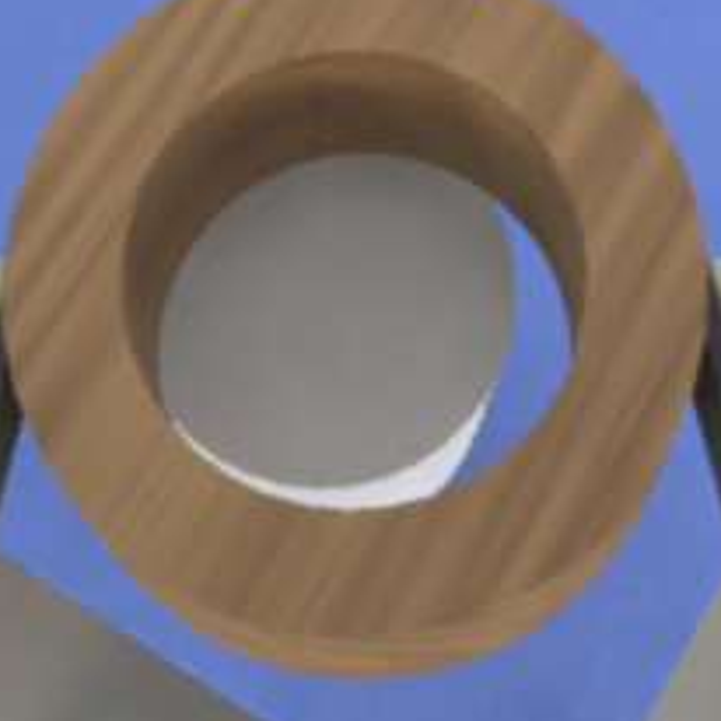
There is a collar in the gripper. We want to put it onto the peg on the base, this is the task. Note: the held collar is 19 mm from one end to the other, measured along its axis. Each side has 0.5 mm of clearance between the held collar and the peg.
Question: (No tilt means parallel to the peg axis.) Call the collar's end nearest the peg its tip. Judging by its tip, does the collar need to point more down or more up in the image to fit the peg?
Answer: up

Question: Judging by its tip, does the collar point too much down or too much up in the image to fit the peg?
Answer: down

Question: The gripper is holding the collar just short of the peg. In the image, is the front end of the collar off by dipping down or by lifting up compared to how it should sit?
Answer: down

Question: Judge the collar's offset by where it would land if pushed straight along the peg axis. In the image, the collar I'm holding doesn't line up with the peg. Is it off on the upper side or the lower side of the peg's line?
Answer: lower

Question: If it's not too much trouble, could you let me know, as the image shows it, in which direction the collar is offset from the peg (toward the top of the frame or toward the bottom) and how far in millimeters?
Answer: Toward the bottom of the frame, 4.1 mm

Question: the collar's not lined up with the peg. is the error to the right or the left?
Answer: to the right

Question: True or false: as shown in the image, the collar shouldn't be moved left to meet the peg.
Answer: False

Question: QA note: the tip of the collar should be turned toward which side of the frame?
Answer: Left
